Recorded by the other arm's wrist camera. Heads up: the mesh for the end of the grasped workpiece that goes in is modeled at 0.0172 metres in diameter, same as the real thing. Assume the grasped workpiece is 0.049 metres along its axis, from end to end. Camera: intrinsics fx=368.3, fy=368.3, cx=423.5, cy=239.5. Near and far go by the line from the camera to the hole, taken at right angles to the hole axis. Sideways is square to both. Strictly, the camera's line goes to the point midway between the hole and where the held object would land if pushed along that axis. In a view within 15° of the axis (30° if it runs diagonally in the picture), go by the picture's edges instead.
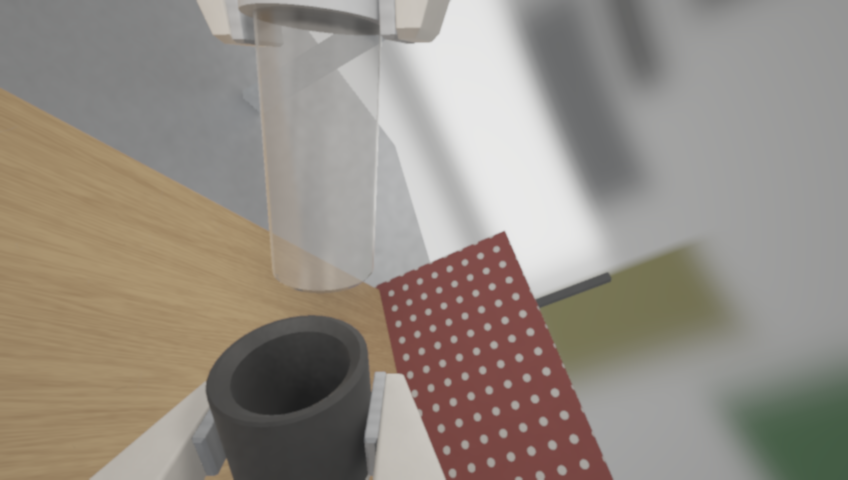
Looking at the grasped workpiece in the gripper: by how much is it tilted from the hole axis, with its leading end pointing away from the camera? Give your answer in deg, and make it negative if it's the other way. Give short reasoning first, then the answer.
If it were straight, the grasped workpiece would be seen about 62° from end-on
It's seen about 64° from end-on
Its back end leans 64 - 62 = 2° away from the camera, so its leading end points towards the camera
Answer: -2

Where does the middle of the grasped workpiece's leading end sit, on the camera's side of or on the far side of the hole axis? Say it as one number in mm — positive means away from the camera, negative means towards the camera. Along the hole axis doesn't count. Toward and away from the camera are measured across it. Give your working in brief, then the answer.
Leading end at (324, 271), hole at (291, 358)
Gap along the axis ≈ 9.9 mm
Pushed straight in, it lands at (330, 317)
Its miss has a component of 31.8 px away from the camera
Scale that way ≈ 3.52 px/mm
Offset = 31.8 / 3.52 = 9.0 mm
Answer: 9.0

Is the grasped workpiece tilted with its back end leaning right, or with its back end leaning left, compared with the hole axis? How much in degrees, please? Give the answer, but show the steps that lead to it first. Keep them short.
Leading end at (324, 271)
30 mm back along its center line: (321, 89)
If it were straight, that would be at (301, 89)
The difference has a component of 19.9 px right
At about 7.07 px/mm, that's 19.9 / 7.07 = 2.8 mm
Its back end leans asin(2.8 / 30) = 5° that way, so its leading end points left
Answer: Right, 5 degrees

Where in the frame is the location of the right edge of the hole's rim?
(348, 345)

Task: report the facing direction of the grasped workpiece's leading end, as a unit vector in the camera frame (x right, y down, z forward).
[-0.08, 0.93, 0.36]

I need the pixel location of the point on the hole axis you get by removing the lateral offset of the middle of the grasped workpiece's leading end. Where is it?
(281, 307)
